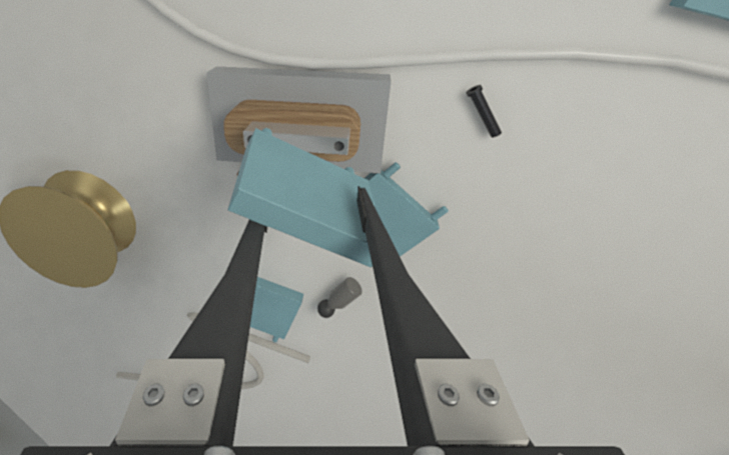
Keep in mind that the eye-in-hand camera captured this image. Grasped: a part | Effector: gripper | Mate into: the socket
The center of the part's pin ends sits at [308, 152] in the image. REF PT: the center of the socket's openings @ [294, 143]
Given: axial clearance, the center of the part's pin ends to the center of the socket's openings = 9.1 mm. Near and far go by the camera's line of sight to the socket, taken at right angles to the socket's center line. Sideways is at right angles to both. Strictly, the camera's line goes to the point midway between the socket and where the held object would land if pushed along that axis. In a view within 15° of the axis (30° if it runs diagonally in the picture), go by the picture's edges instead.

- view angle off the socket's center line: 25°
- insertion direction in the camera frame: [0.15, -0.47, 0.87]
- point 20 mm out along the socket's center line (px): [287, 159]
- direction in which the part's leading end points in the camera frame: [0.00, -0.52, 0.85]
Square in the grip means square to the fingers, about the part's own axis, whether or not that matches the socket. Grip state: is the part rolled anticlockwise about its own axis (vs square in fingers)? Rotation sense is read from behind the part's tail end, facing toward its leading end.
no
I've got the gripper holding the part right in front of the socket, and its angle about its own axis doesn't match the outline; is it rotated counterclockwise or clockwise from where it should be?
It's rotated 27° clockwise from where it should be.
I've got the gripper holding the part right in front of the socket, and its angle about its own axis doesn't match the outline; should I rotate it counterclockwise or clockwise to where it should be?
Rotate it 27° counterclockwise.
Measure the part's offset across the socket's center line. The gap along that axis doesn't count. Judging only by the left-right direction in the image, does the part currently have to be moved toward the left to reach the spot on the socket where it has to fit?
Yes
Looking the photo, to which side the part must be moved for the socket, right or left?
Left
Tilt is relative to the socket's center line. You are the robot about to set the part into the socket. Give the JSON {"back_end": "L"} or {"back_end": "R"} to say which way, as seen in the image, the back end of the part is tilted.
{"back_end": "R"}
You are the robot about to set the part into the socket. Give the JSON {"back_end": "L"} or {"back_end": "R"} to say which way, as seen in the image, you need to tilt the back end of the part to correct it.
{"back_end": "L"}
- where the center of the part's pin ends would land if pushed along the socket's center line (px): [311, 144]
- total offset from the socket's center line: 8.6 mm
